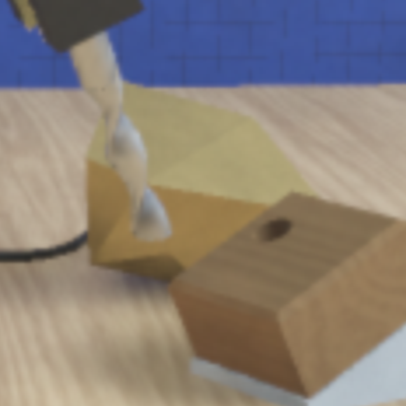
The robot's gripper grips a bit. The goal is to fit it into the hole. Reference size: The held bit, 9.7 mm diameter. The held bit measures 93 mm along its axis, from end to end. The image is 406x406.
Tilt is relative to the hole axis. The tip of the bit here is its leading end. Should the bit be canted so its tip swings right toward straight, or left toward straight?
Right

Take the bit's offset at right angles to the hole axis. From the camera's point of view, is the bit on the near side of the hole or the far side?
The near side.

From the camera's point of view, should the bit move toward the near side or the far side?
Toward the far side.

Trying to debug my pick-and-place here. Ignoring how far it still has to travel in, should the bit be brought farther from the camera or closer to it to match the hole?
Farther

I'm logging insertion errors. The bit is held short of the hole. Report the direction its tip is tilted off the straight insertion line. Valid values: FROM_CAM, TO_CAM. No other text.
FROM_CAM

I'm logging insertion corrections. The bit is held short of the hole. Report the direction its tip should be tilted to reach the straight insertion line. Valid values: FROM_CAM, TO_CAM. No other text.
TO_CAM

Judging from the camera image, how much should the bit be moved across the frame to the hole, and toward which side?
28.4 mm toward the right

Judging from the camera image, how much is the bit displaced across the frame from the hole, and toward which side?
28.4 mm toward the left

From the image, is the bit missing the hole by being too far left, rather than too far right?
Yes
